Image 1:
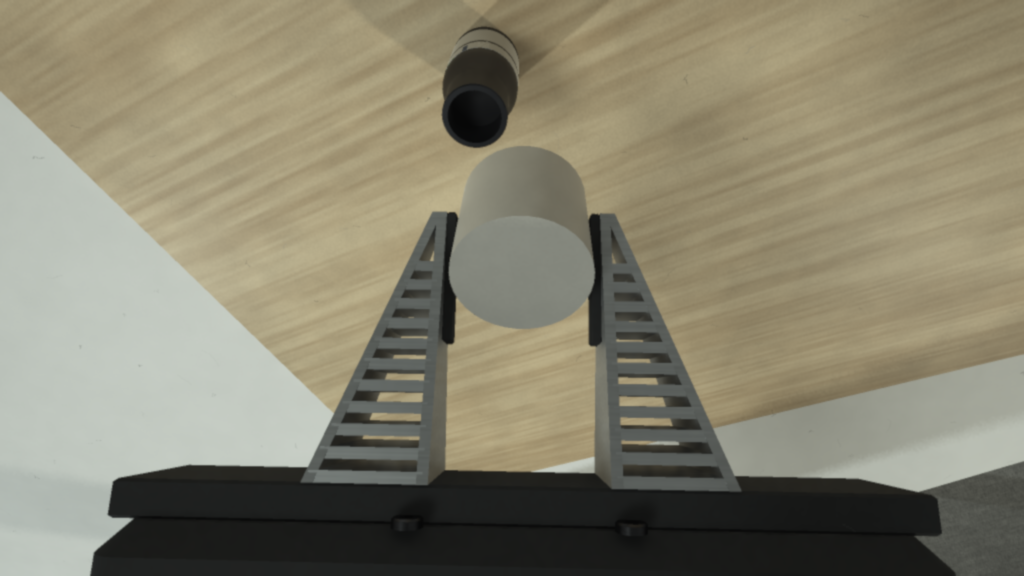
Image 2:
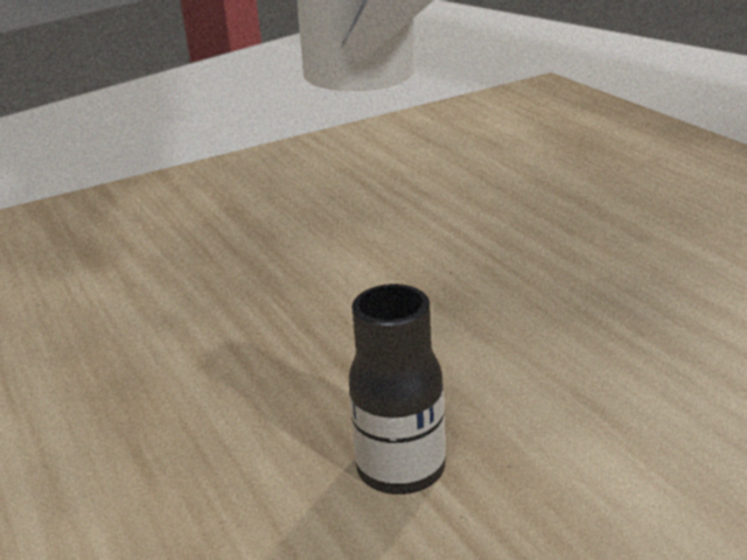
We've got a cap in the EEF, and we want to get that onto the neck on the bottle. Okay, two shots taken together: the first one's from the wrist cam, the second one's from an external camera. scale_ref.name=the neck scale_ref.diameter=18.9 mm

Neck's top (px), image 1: [474, 117]
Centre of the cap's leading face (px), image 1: [524, 201]
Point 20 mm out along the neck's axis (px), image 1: [468, 147]
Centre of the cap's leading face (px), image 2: [358, 73]
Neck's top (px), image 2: [390, 302]
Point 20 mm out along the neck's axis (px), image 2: [385, 228]
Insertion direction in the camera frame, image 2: [0.06, 0.87, 0.49]
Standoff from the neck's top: 52.3 mm
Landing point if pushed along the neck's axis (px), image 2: [373, 274]
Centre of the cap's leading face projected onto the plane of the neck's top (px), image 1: [525, 107]
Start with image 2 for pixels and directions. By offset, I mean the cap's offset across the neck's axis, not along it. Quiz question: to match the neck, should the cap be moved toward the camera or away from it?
Toward it
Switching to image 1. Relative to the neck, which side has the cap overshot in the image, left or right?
Right
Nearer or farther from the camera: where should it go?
farther
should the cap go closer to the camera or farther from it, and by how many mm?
farther from the camera, 4.8 mm
